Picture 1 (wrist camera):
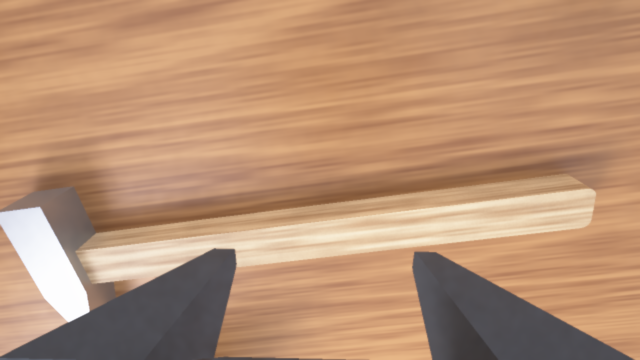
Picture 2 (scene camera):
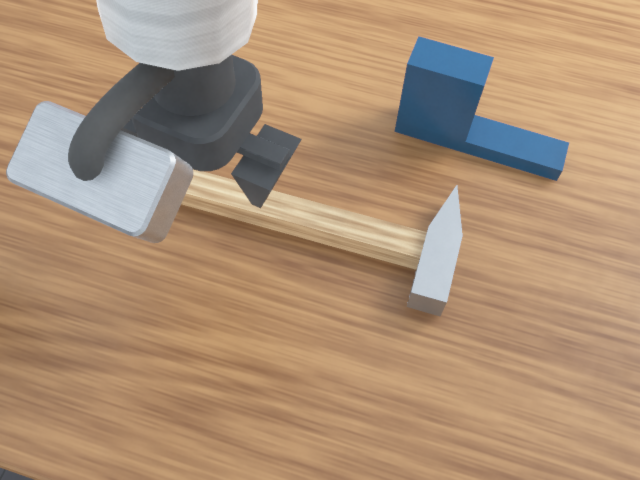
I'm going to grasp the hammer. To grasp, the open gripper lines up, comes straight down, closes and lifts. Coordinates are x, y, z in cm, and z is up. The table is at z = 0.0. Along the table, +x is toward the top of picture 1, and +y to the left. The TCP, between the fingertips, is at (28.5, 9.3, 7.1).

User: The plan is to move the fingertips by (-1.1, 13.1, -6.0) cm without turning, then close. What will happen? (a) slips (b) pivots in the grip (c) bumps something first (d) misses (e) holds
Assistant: e
